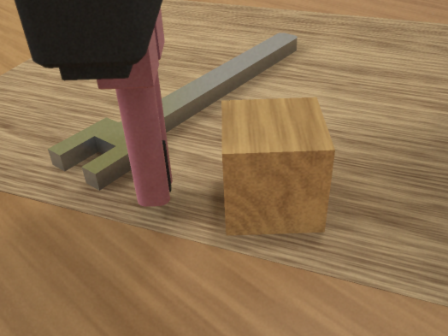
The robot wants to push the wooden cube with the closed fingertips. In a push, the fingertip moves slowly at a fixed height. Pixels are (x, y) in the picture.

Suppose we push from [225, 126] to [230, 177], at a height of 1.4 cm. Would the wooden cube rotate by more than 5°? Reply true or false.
true
